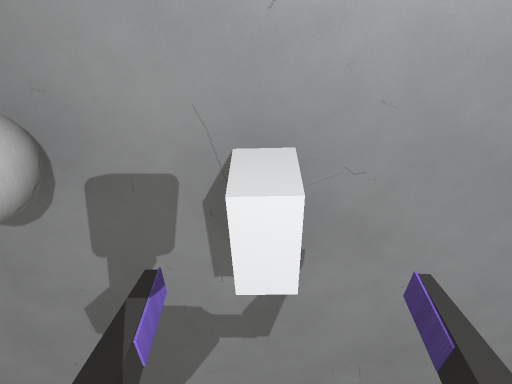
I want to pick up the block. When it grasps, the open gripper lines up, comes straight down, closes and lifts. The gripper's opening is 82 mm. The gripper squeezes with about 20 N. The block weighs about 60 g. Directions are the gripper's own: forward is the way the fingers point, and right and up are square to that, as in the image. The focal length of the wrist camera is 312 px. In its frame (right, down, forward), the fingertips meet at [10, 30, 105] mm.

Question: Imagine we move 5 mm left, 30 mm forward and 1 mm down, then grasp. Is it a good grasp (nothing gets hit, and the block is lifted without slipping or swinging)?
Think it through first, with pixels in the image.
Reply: Open fingertips: [169, 223] and [367, 226]
Their height above the table: 35 mm
Way in: clear.
The fingers overlap it by 4 mm from their tips.
Width at the pads: 29 mm
Once gripped, the pads press on it head-on.
Weight: about 60 g
Center of mass: [265, 221], 11 mm horizontally from the middle of where it's gripped
The pads can hold that.
Answer: Yes.

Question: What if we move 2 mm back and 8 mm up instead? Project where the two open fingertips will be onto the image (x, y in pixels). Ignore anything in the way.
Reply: [158, 267] and [417, 272]

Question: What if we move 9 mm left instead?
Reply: [136, 279] and [379, 283]

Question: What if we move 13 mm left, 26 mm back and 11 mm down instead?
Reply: [104, 374] and [387, 379]

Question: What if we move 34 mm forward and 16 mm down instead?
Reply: [188, 242] and [369, 245]

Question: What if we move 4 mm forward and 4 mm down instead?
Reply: [168, 278] and [400, 282]
